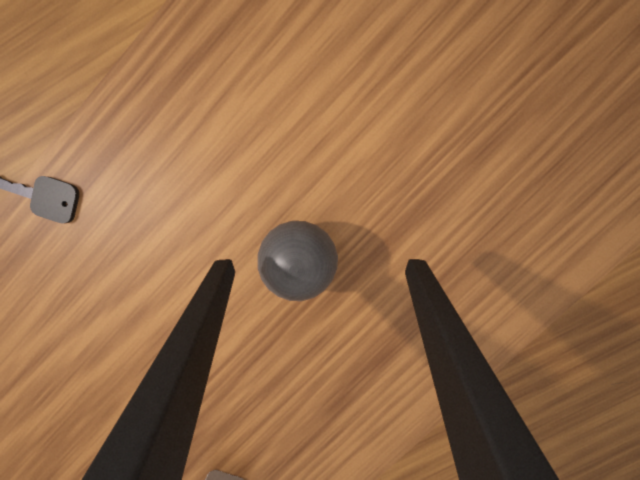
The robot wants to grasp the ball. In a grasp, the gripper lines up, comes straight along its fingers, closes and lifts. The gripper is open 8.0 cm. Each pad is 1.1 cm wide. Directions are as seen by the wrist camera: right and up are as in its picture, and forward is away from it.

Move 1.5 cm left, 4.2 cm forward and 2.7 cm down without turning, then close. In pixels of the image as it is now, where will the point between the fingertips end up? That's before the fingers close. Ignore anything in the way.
(295, 303)

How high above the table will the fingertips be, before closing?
1.5 cm

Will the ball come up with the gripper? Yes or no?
No

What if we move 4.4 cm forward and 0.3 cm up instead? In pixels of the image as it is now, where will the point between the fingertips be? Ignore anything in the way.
(320, 253)

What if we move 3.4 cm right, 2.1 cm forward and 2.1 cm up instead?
(382, 223)

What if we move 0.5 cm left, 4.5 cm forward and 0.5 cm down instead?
(312, 266)

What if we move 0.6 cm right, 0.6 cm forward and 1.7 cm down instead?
(332, 300)

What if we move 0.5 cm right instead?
(330, 265)

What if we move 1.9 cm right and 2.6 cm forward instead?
(354, 261)

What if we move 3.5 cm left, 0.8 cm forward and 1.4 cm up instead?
(249, 236)
